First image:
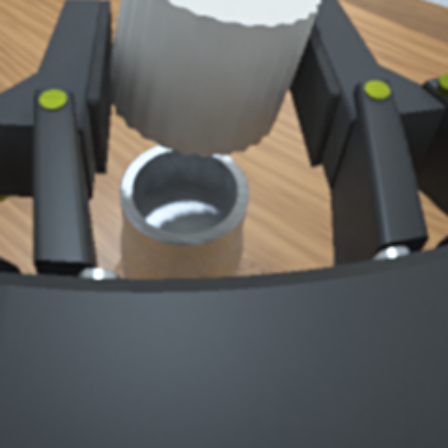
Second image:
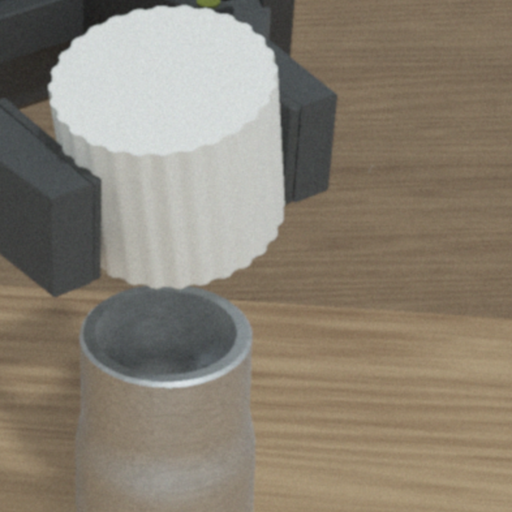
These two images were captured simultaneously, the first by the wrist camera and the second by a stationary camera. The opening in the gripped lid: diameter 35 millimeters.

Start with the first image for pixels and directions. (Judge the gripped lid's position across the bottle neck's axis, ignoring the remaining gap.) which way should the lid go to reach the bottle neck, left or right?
left
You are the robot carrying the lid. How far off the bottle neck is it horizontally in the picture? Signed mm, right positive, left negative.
+0.7 mm
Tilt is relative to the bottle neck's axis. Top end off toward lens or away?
away
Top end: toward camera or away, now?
away
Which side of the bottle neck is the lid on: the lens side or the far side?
the far side
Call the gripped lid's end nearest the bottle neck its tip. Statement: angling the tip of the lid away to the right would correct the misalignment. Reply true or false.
true
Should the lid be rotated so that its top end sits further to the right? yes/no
no
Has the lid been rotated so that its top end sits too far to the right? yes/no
yes
